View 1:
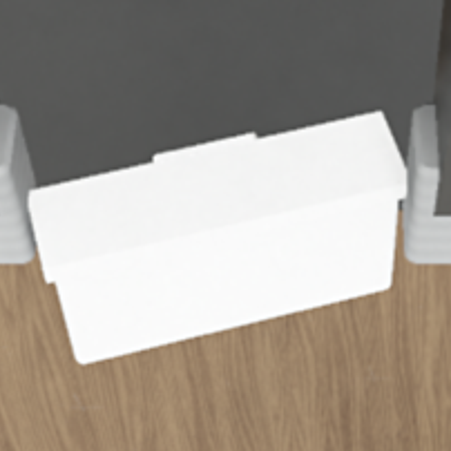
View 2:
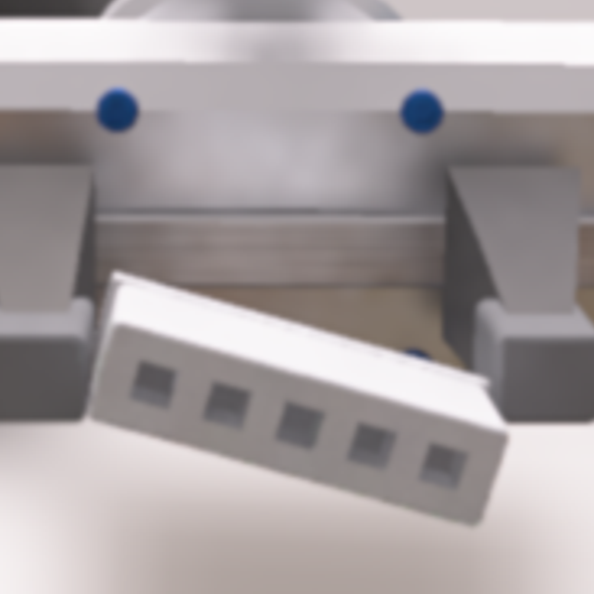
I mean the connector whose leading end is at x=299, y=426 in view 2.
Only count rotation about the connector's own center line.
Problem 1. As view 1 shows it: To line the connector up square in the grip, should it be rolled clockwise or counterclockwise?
clockwise

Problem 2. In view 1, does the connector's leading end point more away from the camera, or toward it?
away

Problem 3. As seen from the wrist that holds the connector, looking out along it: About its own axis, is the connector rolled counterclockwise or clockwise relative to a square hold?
counterclockwise

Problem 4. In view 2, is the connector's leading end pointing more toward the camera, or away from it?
toward

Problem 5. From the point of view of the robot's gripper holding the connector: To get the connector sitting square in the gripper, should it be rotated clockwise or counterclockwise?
clockwise

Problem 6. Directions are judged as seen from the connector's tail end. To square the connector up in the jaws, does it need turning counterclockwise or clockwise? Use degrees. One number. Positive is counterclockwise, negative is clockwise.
-16
